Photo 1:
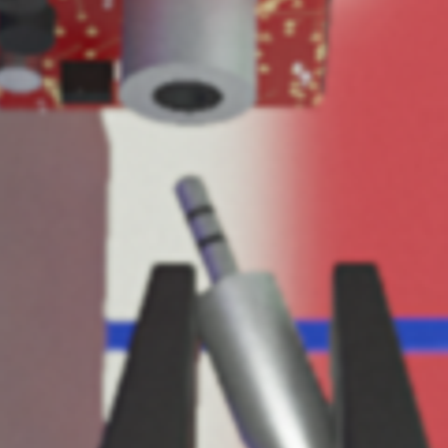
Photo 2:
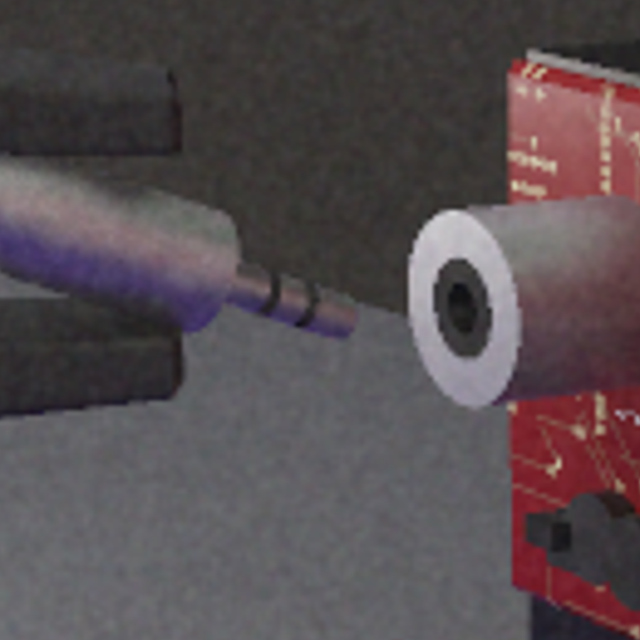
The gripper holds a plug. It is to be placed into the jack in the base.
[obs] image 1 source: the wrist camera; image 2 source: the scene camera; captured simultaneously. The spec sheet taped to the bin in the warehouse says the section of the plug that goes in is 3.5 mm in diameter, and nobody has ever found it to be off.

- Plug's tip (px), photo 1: (185, 180)
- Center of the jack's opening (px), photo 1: (187, 96)
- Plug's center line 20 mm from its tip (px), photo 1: (252, 343)
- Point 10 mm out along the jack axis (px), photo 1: (185, 178)
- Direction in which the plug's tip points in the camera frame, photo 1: [-0.36, -0.84, 0.41]
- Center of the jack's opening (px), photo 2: (462, 308)
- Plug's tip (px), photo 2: (349, 320)
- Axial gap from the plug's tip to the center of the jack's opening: 10 mm
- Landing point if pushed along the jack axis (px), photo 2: (462, 307)
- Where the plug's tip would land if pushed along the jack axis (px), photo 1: (187, 96)

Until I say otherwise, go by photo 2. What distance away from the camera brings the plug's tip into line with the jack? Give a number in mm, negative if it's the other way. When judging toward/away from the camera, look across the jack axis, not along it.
0

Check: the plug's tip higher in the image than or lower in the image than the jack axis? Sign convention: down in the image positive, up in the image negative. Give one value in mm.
0

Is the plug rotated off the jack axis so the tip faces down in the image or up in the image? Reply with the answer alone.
Down

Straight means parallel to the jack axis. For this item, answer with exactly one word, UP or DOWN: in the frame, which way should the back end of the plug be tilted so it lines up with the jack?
DOWN

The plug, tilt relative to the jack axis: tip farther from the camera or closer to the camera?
Farther

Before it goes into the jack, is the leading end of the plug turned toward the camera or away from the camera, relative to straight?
away

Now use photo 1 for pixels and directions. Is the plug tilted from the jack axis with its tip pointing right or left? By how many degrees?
21° left
